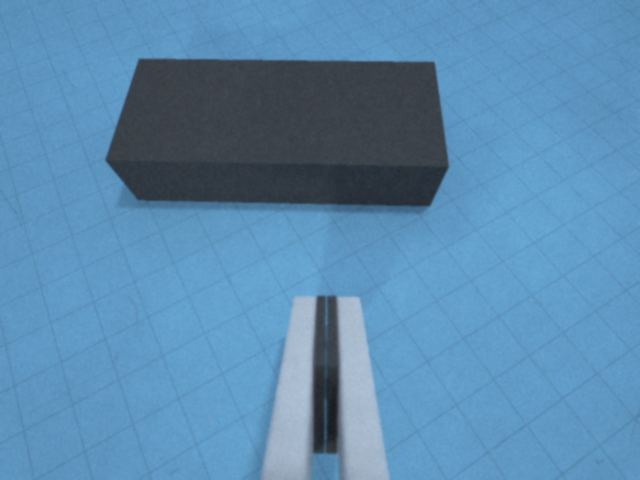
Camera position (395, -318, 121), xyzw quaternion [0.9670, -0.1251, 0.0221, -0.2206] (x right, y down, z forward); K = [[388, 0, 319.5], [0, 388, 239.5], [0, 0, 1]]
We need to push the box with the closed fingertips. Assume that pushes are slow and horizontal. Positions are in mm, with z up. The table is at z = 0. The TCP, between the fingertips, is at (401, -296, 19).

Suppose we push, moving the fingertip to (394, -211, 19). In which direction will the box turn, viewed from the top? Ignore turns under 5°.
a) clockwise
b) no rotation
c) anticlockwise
a
